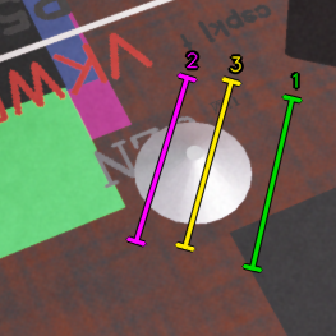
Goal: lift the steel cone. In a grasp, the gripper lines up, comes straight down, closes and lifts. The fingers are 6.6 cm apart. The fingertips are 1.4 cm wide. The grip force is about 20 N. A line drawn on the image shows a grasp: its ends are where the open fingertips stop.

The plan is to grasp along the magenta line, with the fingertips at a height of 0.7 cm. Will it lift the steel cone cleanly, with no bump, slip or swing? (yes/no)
no
